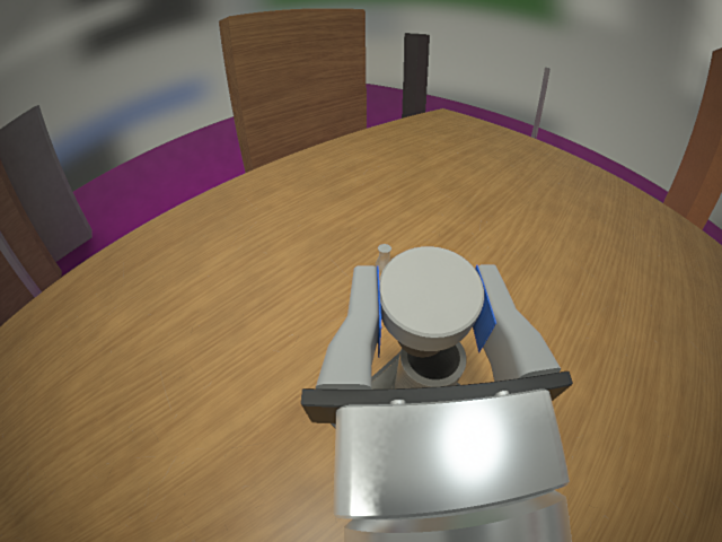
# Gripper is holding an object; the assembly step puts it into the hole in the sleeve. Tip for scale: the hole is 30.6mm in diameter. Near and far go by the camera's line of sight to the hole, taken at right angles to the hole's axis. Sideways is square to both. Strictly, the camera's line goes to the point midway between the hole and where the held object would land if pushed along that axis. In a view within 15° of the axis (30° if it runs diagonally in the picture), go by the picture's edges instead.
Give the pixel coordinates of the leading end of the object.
[422, 332]
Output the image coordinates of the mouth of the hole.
[434, 355]
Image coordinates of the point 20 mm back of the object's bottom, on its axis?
[426, 314]
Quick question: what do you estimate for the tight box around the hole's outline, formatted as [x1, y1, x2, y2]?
[407, 333, 460, 379]
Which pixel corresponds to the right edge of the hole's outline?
[459, 362]
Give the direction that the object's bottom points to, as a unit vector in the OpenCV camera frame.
[0.08, 0.59, 0.80]
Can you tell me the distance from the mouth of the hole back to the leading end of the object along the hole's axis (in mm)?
21.2
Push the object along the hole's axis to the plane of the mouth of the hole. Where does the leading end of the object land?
[416, 353]
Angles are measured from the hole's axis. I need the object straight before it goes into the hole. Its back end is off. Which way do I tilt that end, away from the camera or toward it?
Away from the camera.
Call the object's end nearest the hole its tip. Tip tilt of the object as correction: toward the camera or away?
As correction, the tip should be tilted 10° toward the camera.
